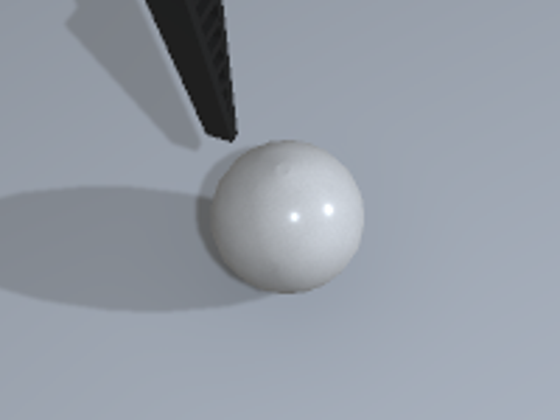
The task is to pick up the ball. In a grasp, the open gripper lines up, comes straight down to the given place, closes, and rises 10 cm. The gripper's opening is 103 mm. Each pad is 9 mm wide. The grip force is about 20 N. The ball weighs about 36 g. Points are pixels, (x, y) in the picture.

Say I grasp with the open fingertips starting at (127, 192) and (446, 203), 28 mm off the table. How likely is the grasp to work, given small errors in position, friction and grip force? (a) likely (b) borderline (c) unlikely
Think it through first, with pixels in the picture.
Way in: clear.
The fingers overlap it by 21 mm from their tips.
Width at the pads: 47 mm
Once gripped, the pads press on it about 15° from head-on.
Weight: about 36 g
Center of mass: (287, 217), 5 mm horizontally from the middle of where it's gripped
The pads can hold that.
Answer: a
